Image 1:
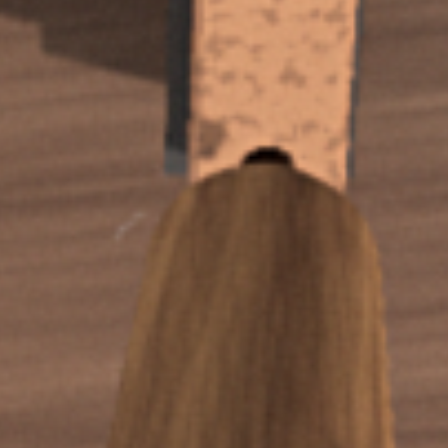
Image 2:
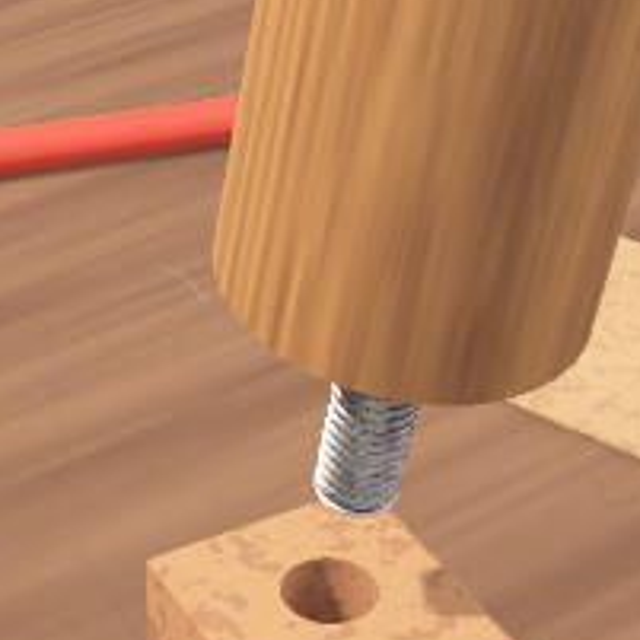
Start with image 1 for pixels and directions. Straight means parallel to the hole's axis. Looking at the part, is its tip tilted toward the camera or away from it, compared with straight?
away

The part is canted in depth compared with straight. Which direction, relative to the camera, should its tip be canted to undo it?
Toward the camera

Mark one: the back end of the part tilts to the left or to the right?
left

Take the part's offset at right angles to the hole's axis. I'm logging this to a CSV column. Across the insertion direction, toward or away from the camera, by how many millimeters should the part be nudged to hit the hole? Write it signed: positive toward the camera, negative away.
-1.9

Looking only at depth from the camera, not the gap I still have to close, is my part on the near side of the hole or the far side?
It's on the near side.
